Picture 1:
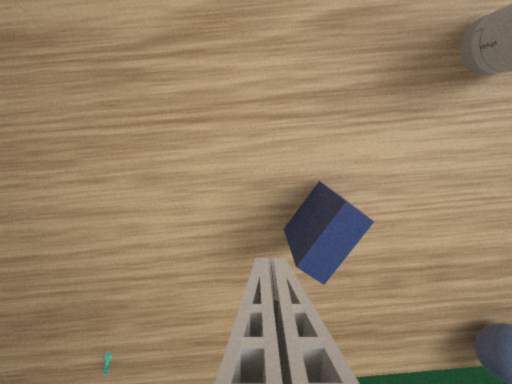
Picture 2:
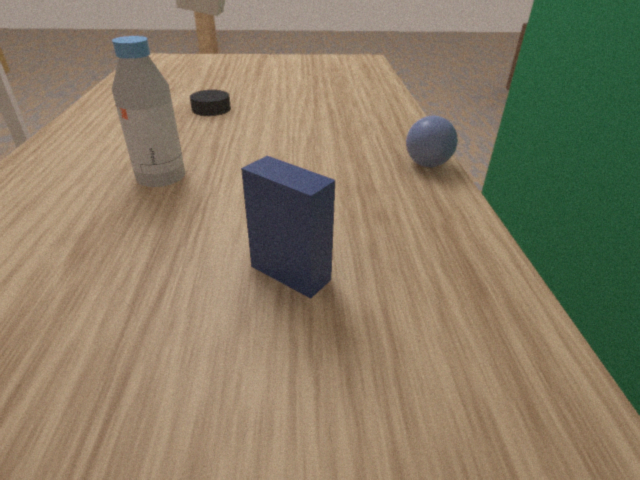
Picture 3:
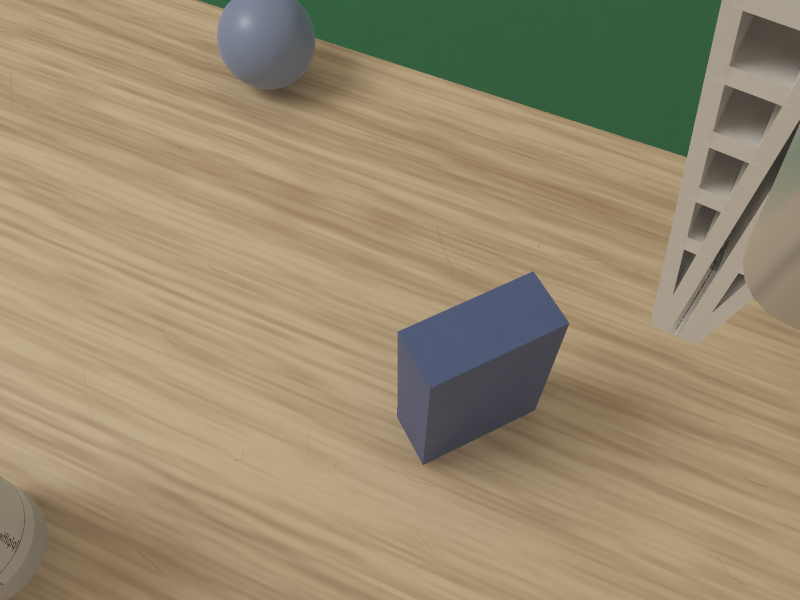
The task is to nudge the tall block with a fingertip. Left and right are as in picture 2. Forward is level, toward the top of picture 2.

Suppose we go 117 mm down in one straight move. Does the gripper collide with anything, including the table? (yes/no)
no
